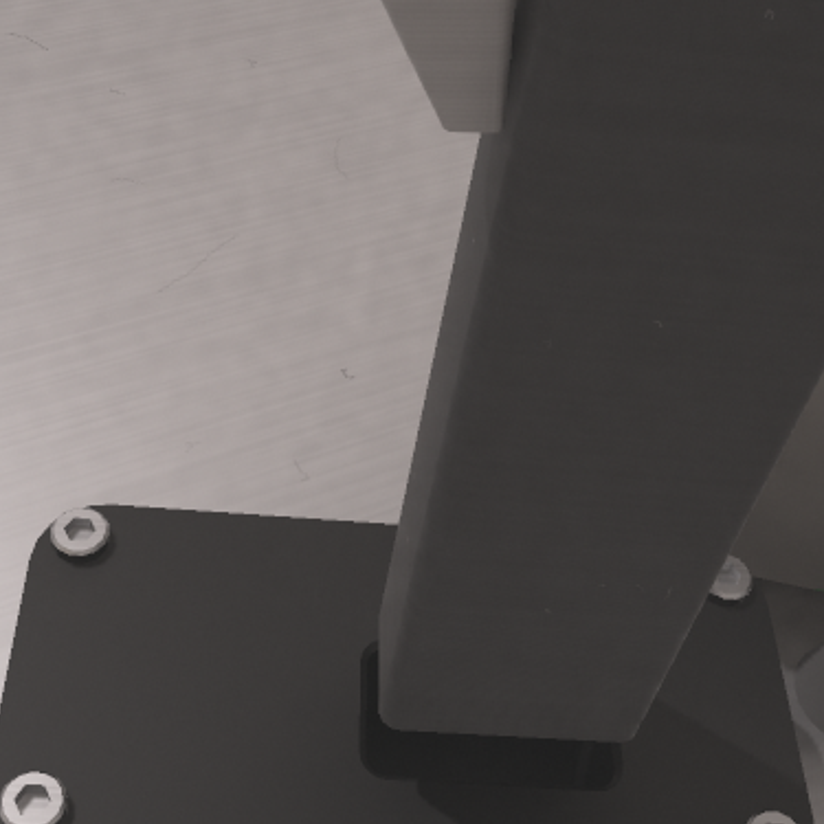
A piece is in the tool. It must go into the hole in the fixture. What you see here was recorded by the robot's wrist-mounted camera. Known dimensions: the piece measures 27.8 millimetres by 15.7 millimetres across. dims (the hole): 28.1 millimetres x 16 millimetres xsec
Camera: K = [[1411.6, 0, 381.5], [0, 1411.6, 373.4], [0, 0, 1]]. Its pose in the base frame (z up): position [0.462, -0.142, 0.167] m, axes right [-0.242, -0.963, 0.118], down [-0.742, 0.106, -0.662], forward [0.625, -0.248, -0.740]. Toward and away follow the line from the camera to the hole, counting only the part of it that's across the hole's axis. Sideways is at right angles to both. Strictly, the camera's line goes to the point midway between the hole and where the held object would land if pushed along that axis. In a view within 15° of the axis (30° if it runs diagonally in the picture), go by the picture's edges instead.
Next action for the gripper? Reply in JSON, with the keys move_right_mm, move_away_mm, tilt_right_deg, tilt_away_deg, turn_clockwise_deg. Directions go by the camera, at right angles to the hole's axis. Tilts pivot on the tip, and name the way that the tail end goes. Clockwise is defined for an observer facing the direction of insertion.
{"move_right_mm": -0.1, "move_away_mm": -0.1, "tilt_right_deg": 0, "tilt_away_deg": 0, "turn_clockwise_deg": 0}
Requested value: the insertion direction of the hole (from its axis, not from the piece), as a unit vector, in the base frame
[0.00, 0.00, -1.00]
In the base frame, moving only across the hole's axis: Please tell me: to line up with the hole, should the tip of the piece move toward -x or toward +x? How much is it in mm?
0.0 mm
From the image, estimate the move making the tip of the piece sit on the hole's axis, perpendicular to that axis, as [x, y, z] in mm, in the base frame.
[0.0, 0.1, 0.0]
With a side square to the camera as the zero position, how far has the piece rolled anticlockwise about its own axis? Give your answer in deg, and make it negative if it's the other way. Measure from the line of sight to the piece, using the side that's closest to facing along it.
20.2
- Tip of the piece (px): (505, 669)
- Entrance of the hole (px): (489, 712)
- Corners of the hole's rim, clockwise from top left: (367, 643), (603, 658), (618, 785), (366, 771)
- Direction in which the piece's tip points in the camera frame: [-0.11, 0.66, 0.74]
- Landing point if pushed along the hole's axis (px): (490, 712)
